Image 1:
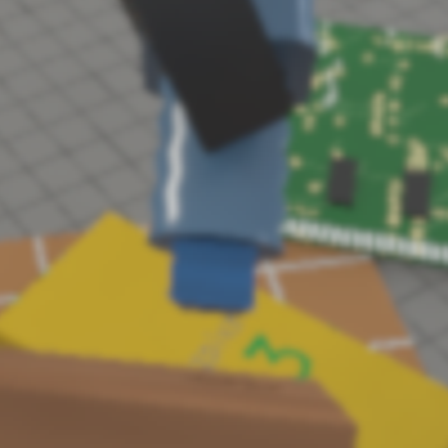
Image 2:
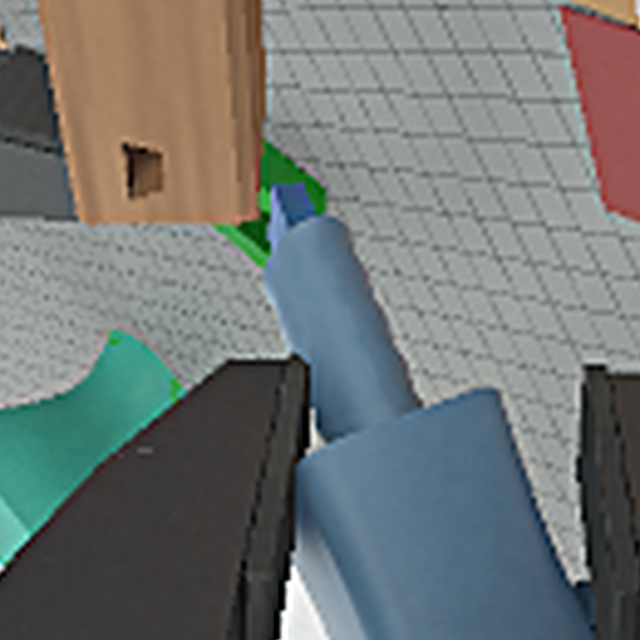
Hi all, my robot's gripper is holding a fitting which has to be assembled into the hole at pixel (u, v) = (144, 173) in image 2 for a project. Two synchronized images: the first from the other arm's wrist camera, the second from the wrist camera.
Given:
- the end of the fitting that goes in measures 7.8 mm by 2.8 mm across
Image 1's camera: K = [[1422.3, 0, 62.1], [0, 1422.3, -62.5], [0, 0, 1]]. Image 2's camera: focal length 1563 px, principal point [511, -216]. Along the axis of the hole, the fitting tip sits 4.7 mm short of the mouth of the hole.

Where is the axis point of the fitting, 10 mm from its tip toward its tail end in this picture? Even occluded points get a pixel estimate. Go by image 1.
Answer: [218, 205]
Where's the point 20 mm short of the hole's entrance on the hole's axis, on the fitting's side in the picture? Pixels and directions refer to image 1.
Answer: [254, 137]
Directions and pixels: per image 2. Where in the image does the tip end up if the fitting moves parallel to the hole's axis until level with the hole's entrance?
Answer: [287, 158]
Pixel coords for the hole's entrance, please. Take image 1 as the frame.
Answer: [236, 382]
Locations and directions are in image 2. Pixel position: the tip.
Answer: [285, 206]
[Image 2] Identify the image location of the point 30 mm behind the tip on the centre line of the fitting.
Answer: [423, 551]
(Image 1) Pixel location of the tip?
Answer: [210, 309]
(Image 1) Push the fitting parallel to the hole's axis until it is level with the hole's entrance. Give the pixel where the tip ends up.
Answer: [206, 362]
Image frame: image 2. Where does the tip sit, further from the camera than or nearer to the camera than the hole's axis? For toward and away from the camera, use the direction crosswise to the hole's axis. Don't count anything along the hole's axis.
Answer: nearer
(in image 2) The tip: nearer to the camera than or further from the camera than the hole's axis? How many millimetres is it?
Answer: nearer, 3.1 mm
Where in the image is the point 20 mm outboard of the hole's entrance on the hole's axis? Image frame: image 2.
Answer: [114, 397]
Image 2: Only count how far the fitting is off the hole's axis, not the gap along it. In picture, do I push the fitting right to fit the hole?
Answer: No
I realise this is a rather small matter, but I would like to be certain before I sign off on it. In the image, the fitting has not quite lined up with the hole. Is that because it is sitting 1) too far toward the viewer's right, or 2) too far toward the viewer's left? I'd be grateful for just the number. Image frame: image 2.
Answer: 1
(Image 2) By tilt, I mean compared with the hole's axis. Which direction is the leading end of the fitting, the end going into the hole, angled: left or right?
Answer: left
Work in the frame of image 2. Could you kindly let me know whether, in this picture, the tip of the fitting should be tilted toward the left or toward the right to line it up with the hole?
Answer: The tip should be tilted toward the right.
